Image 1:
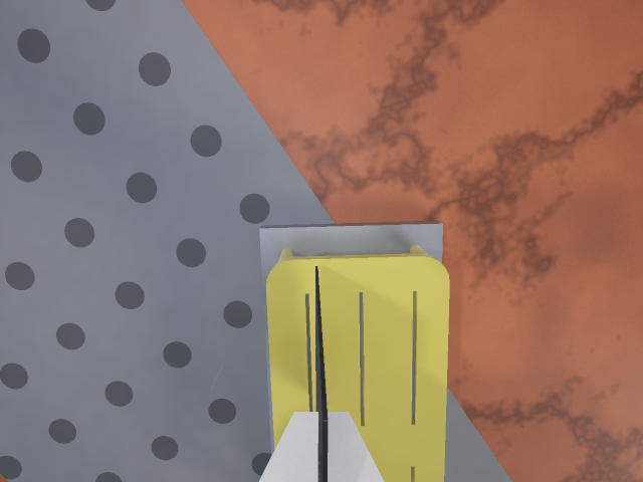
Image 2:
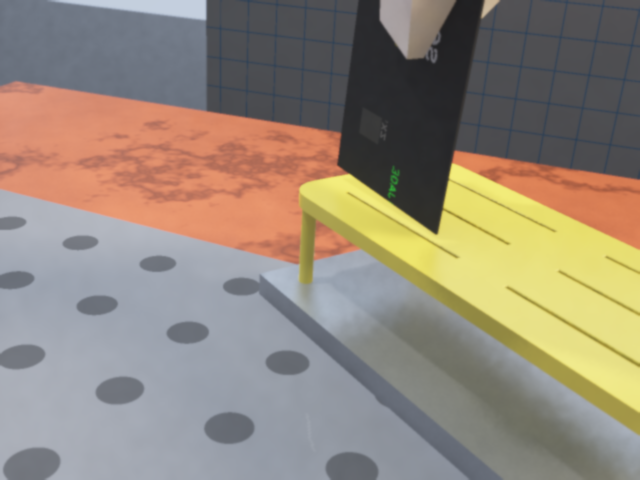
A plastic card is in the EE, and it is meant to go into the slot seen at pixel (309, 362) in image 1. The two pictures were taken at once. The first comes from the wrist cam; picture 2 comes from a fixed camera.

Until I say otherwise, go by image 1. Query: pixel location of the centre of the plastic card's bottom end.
[316, 335]
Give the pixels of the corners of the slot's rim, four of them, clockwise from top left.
[305, 296], [308, 296], [313, 425], [309, 425]
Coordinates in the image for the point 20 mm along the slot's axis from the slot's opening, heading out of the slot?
[307, 389]
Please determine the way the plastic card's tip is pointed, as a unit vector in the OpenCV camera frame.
[-0.03, -0.25, 0.97]
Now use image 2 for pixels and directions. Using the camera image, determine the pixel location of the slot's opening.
[398, 222]
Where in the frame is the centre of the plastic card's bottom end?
[383, 197]
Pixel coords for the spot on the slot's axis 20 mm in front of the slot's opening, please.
[404, 159]
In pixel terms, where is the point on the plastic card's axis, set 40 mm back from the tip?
[403, 74]
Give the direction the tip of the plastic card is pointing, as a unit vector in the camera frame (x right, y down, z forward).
[-0.11, 0.88, 0.45]
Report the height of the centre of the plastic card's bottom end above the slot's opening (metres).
0.0029 m
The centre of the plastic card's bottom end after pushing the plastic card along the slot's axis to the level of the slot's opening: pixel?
[382, 206]
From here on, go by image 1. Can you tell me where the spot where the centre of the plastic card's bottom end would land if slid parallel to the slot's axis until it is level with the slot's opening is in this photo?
[316, 332]
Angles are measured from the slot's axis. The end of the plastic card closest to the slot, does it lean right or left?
It leans left.
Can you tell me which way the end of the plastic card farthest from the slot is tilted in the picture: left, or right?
Right
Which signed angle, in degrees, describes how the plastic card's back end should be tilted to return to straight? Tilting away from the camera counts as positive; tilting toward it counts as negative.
-3°
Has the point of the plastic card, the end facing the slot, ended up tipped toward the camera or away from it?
Toward the camera
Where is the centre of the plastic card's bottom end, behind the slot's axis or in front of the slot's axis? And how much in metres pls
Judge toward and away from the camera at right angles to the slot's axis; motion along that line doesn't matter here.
In front, 0.0122 m
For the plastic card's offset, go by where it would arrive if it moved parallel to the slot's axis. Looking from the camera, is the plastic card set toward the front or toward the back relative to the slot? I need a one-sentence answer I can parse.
It is set toward the front.
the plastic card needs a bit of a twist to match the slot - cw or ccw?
ccw
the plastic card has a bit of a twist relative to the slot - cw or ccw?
cw
